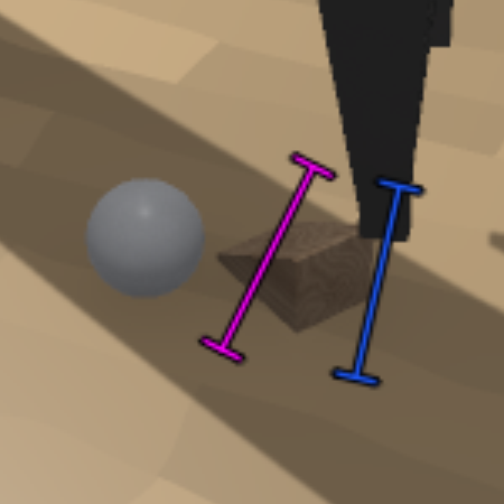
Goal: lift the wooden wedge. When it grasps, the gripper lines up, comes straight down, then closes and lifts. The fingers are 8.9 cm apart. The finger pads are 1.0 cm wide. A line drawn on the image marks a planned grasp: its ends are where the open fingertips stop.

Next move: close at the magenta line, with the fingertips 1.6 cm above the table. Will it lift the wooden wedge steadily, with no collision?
No
